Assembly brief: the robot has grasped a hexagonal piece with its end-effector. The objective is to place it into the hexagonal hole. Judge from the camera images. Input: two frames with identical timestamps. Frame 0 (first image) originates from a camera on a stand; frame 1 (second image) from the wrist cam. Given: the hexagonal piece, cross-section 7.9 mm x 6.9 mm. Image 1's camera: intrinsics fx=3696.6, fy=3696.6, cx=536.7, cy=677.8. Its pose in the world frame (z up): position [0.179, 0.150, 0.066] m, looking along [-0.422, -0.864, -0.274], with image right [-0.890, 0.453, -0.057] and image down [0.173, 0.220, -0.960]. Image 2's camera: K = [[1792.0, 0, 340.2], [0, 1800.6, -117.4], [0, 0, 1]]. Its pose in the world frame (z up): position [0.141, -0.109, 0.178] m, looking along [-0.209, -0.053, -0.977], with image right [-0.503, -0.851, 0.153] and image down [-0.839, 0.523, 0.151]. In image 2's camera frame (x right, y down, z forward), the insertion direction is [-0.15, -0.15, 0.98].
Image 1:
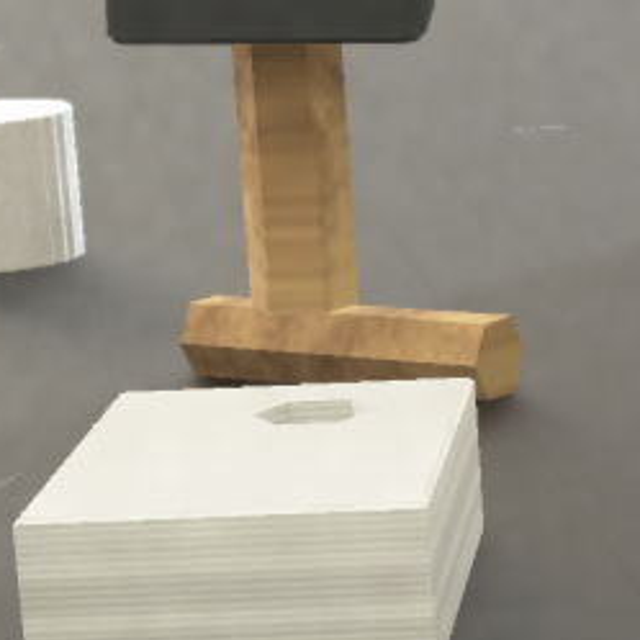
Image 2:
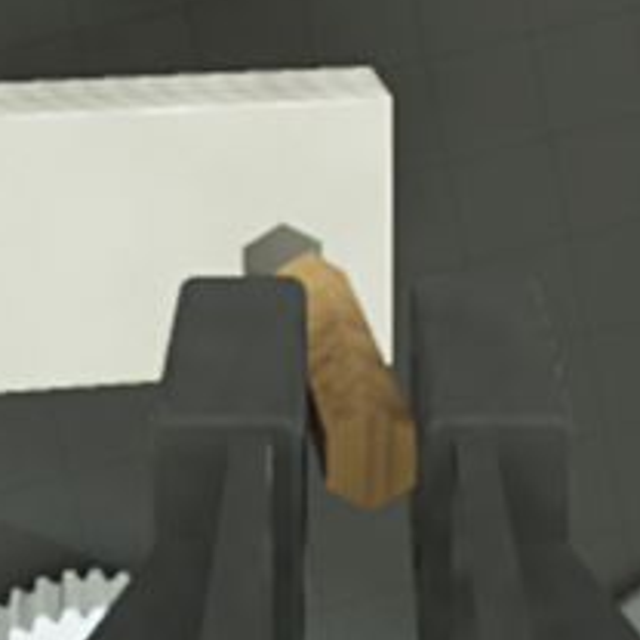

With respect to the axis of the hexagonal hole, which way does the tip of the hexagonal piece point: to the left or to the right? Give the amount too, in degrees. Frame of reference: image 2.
0°
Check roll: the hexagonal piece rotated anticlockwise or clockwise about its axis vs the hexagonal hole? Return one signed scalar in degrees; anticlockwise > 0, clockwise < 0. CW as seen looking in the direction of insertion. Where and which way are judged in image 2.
-2
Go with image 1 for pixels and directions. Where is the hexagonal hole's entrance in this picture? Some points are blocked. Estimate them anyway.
(314, 411)
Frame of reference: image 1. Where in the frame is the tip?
(305, 305)
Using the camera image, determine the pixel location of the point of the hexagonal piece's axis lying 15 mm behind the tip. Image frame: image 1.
(290, 98)
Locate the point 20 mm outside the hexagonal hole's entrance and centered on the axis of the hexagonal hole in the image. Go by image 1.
(294, 137)
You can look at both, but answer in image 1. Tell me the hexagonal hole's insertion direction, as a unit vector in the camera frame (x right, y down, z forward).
[0.06, 0.96, 0.27]
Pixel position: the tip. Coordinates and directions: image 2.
(309, 292)
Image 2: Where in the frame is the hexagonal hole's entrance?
(283, 267)
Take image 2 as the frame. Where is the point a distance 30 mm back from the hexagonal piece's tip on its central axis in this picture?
(364, 438)
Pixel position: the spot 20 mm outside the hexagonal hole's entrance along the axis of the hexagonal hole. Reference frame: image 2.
(311, 350)
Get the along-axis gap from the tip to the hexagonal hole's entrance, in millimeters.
7.6 mm
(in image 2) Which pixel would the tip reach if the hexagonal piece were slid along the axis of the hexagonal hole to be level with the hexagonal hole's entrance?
(298, 263)
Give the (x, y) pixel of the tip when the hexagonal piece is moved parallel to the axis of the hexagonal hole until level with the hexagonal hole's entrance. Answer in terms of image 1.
(313, 407)
